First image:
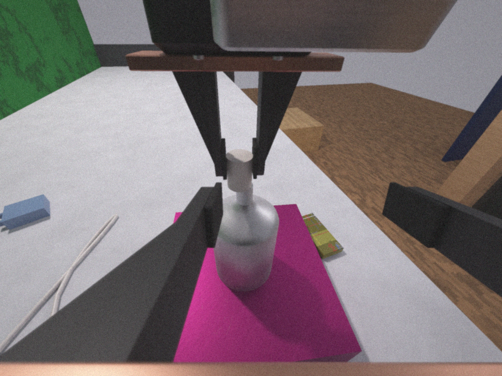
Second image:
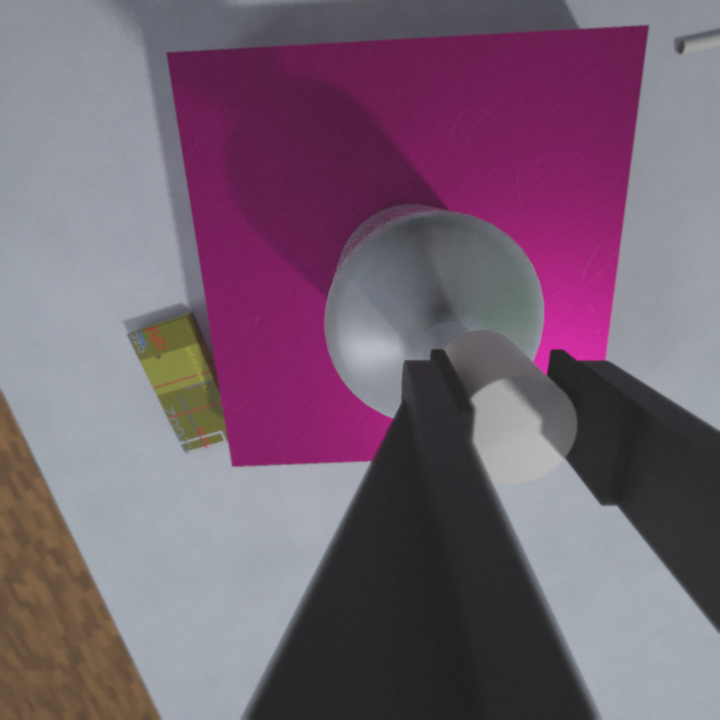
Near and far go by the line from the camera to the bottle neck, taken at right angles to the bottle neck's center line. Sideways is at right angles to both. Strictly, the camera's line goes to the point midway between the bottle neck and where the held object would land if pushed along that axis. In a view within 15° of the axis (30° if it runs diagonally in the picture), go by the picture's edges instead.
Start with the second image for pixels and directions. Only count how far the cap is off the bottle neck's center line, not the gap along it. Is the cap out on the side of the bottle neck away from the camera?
Yes
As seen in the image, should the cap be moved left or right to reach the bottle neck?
Left
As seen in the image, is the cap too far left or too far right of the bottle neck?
Too far right
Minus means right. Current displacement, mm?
-3.0 mm
